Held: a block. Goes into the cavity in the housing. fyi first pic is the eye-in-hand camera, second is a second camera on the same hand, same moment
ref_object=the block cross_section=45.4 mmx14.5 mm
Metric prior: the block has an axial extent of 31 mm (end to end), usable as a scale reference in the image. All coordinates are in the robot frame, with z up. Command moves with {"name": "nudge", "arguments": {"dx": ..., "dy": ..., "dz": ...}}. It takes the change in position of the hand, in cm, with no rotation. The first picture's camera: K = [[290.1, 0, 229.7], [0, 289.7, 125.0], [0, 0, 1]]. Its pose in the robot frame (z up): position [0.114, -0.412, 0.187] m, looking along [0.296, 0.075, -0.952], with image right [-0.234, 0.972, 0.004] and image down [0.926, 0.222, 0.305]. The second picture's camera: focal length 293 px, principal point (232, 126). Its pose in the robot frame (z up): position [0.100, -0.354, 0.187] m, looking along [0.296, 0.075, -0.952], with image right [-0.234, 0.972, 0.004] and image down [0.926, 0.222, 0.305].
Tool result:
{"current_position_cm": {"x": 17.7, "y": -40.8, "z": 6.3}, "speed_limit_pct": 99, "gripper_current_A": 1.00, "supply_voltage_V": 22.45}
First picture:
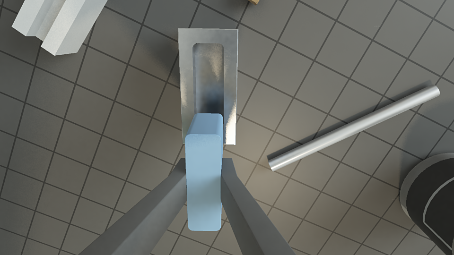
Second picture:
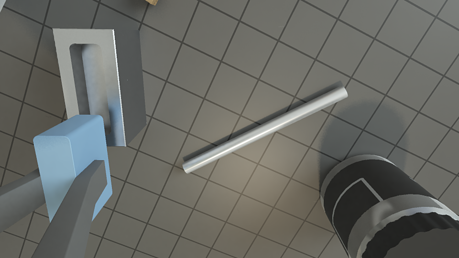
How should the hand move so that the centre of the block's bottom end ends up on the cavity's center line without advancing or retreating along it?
{"name": "nudge", "arguments": {"dx": -3.2, "dy": -0.7, "dz": 0.0}}
